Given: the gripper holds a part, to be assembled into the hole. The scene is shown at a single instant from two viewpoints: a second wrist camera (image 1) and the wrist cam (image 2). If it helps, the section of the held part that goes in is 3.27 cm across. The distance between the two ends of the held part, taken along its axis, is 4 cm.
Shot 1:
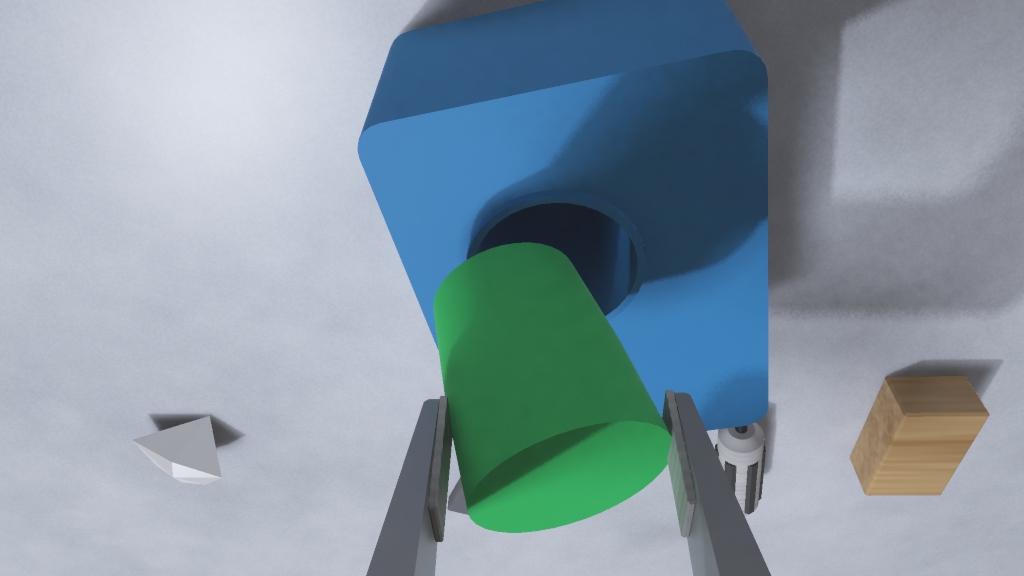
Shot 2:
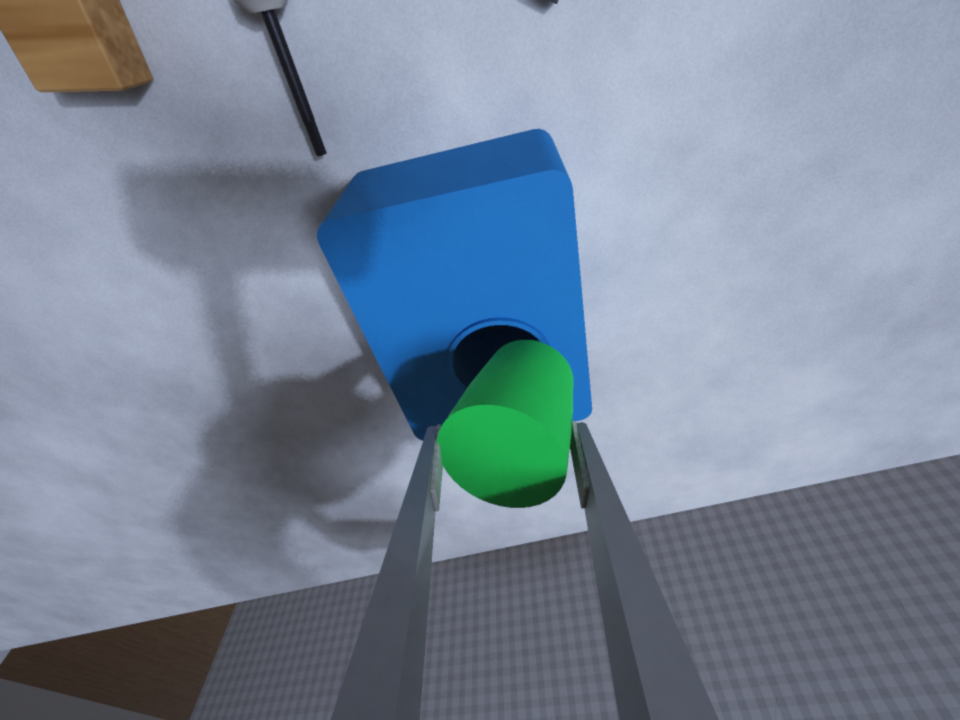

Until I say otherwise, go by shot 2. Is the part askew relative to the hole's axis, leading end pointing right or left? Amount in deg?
15 degrees right
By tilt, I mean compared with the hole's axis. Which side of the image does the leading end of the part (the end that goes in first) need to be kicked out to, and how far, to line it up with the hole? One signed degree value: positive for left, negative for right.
15°
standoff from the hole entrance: 7.5 mm
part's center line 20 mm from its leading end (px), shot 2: [516, 413]
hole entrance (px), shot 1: [555, 271]
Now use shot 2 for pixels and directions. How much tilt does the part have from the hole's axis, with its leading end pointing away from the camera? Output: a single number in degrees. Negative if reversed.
11
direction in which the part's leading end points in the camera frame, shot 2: [0.29, -0.49, 0.82]
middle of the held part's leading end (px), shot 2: [530, 377]
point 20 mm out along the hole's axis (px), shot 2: [501, 405]
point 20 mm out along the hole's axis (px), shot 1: [559, 340]
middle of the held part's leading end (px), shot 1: [505, 295]
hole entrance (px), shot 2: [499, 363]
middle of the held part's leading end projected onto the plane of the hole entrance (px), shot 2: [528, 363]
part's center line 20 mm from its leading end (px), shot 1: [535, 379]
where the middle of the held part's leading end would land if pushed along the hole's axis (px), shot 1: [506, 271]
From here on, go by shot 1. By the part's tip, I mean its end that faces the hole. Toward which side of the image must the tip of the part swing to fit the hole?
Right
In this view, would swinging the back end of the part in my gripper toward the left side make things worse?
No
